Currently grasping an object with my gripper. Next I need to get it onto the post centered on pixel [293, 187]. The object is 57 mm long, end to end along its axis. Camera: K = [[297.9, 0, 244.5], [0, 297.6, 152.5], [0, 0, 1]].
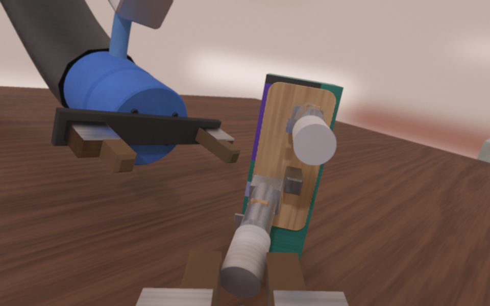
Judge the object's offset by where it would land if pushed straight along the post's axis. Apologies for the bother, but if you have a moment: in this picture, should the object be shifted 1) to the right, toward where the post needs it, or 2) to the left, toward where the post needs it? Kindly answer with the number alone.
1

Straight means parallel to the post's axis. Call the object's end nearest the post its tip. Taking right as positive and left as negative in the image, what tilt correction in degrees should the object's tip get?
-7°

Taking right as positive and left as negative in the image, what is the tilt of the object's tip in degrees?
7°

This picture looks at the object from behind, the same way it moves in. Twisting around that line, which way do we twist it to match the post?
Clockwise.

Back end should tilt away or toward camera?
toward

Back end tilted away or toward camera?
away
